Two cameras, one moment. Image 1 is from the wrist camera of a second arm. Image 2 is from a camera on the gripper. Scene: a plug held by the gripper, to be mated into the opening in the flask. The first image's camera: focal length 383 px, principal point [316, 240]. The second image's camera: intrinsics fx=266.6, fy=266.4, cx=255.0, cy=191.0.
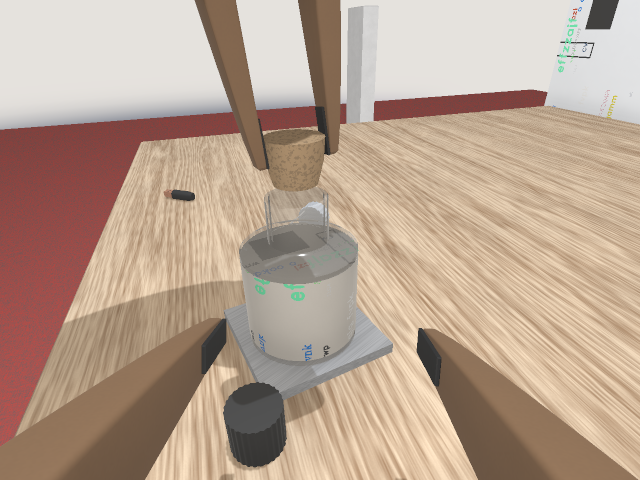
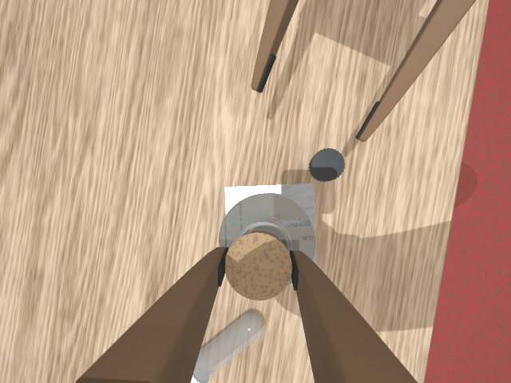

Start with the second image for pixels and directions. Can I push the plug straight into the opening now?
Yes. It's lined up and straight, so slide it straight in.
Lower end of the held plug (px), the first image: [295, 182]
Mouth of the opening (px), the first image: [296, 196]
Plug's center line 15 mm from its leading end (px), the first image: [294, 155]
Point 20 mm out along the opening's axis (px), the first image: [294, 160]
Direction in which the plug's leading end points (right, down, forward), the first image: [0.02, 0.87, 0.48]
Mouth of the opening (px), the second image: [262, 251]
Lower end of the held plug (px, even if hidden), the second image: [261, 254]
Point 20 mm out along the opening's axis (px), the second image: [260, 260]
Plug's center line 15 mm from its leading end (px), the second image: [259, 261]
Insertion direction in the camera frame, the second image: [0.10, 0.00, 0.99]
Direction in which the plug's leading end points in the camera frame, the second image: [0.10, 0.00, 0.99]
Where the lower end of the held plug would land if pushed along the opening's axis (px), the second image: [262, 251]
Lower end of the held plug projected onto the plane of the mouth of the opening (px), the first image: [296, 196]
